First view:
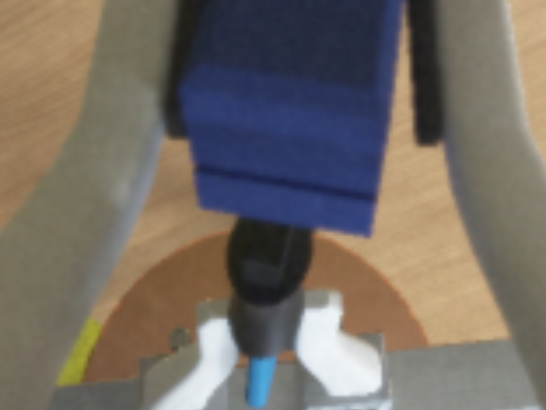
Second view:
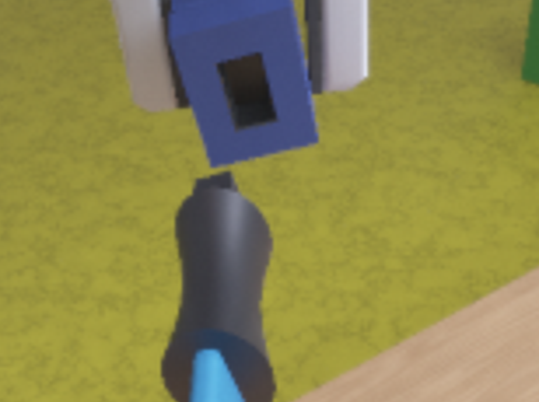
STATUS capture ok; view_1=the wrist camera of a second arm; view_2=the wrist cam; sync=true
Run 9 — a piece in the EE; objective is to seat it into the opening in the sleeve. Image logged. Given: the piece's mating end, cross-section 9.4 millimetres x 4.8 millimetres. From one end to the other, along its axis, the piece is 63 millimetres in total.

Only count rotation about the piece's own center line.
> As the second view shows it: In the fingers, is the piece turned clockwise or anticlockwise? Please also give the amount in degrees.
anticlockwise, 20 degrees
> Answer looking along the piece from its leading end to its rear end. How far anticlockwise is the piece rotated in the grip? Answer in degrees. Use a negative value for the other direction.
-20
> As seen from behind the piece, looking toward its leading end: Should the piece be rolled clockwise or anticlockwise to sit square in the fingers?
clockwise
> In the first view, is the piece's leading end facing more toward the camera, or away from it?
toward
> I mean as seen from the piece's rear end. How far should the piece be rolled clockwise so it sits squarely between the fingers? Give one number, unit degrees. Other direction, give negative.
20
